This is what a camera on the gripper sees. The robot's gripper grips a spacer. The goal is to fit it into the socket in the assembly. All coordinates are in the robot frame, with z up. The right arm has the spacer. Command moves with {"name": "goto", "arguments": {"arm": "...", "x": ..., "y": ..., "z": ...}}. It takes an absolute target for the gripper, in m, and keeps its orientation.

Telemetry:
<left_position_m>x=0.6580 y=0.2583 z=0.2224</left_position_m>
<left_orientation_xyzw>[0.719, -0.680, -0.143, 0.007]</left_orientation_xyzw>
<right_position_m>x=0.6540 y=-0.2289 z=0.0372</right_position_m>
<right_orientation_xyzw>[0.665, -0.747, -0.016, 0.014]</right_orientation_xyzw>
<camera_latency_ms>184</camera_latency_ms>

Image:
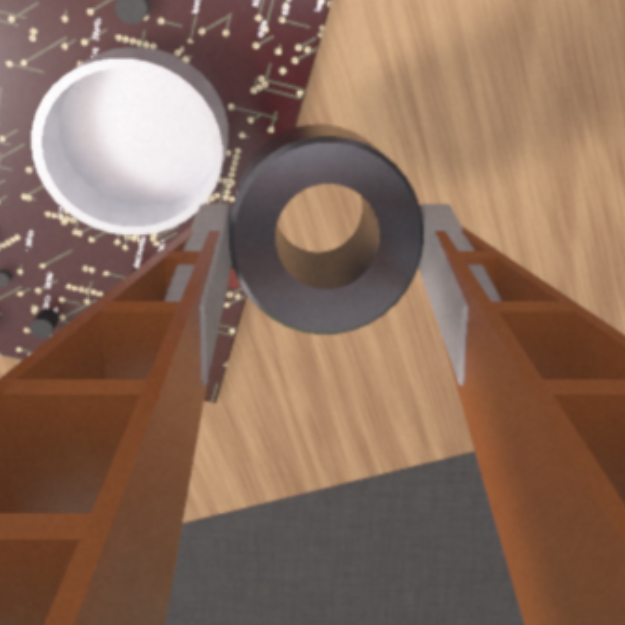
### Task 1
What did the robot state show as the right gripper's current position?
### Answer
x=0.6540 y=-0.2289 z=0.0372
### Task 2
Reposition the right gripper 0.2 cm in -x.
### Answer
{"name": "goto", "arguments": {"arm": "right", "x": 0.6520, "y": -0.2289, "z": 0.0372}}
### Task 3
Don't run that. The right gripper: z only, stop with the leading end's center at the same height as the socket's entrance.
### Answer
{"name": "goto", "arguments": {"arm": "right", "x": 0.6540, "y": -0.2289, "z": 0.0258}}
